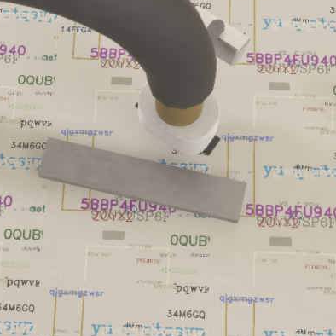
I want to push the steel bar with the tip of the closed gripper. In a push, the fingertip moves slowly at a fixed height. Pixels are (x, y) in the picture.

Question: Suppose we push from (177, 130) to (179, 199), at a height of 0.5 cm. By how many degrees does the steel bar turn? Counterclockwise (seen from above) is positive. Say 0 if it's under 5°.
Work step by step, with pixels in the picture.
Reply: In the picture, it goes mostly down.
The center of mass is at (142, 180).
The push's line passes right of the center of mass.
Pushing down, right of the center of mass, turns it clockwise.
Answer: -21
